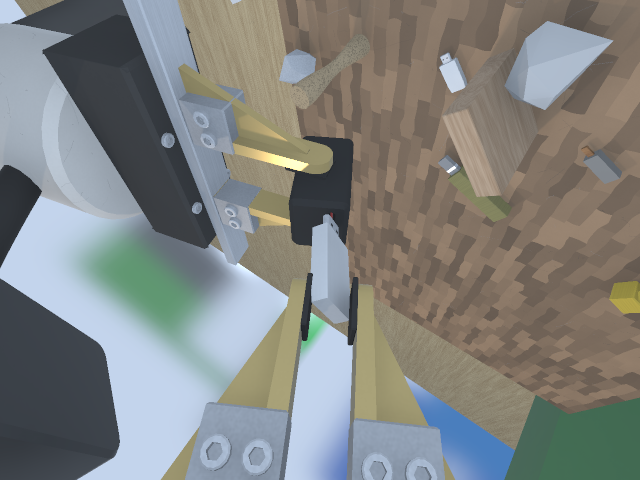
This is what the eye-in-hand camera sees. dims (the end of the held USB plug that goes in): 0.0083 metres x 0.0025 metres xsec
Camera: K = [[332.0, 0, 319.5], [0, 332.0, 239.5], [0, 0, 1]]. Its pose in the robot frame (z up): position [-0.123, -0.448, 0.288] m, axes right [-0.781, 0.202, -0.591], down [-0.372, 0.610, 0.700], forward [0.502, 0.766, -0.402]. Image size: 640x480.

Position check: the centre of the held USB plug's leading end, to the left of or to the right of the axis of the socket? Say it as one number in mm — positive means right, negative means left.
0.0

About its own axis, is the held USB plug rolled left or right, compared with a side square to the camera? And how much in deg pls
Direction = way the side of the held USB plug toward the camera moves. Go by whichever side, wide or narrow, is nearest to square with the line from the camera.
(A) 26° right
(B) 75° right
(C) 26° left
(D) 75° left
C

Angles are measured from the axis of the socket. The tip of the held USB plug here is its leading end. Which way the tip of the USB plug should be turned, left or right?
It should be turned to the right.

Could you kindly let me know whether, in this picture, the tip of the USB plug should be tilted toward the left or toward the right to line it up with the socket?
The tip should be tilted toward the right.

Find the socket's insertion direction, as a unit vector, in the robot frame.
[0.52, 0.00, -0.85]

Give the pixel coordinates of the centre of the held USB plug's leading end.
[330, 222]

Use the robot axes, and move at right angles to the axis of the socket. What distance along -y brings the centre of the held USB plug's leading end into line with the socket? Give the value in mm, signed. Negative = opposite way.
0.0

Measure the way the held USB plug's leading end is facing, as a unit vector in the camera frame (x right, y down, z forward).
[0.02, -0.76, 0.65]

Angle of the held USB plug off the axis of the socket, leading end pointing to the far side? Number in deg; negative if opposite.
+3

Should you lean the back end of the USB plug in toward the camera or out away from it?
away

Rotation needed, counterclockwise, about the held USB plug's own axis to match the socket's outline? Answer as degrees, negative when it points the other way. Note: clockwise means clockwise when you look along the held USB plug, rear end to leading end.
-29

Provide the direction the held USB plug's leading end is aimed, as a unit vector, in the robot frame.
[0.59, 0.04, -0.80]

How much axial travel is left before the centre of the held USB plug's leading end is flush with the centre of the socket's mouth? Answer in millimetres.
0.3 mm

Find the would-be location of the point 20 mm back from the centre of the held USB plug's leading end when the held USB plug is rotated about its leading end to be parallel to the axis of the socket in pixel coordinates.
[325, 274]

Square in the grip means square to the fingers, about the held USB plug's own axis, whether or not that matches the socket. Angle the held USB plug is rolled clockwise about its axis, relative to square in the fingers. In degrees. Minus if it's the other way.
-29

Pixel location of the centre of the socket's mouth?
[330, 221]
